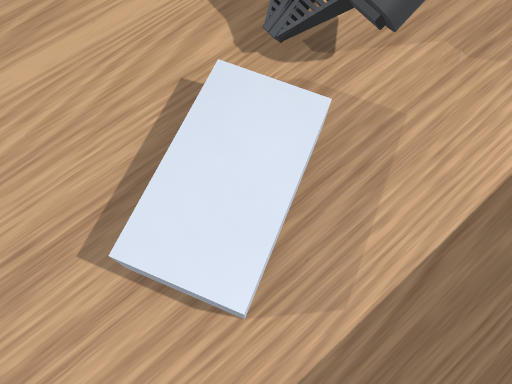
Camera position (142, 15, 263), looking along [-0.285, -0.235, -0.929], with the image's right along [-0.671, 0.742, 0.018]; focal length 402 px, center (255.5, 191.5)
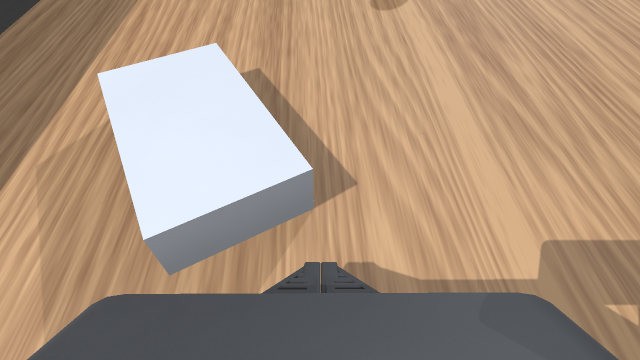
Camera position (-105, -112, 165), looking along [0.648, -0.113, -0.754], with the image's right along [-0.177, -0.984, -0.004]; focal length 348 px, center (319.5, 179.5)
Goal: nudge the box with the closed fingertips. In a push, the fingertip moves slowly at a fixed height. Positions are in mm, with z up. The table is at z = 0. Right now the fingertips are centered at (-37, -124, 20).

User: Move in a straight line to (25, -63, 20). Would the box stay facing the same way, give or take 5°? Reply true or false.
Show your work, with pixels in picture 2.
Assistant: The push goes from (320, 276) to (188, 190).
In picture 2, it goes mostly left.
The center of mass is at (197, 136). Projected to the push's height, it's at (196, 132).
The push's line passes below the center of mass.
Pushing left, below the center of mass, turns it clockwise.
Answer: false

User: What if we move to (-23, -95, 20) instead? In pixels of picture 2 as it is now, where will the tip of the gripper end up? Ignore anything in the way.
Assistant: (252, 259)

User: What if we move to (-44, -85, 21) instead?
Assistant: (232, 308)

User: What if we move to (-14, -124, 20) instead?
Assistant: (312, 233)
